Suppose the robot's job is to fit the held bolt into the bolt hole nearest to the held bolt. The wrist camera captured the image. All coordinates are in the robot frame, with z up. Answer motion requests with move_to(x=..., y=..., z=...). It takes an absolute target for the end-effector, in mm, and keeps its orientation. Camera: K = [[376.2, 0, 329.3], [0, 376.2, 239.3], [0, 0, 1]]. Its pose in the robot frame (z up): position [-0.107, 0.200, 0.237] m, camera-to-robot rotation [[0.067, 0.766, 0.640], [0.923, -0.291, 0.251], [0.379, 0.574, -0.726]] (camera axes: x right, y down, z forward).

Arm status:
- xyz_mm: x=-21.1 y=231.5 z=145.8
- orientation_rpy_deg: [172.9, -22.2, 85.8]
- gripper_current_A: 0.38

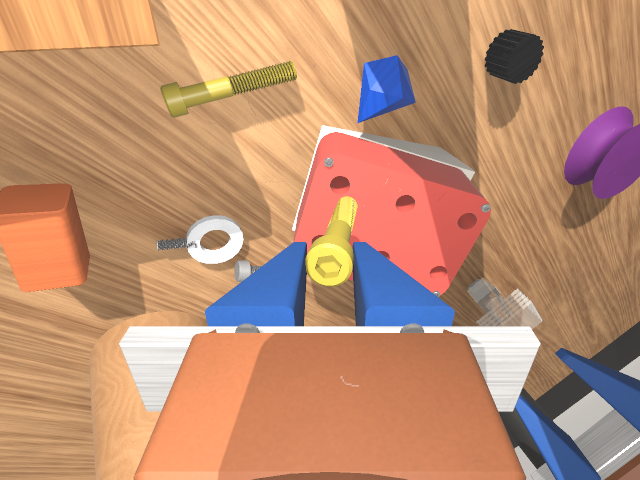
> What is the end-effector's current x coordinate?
-21.1

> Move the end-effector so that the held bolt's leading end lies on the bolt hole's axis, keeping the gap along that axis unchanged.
move_to(x=-20.1, y=228.8, z=144.9)
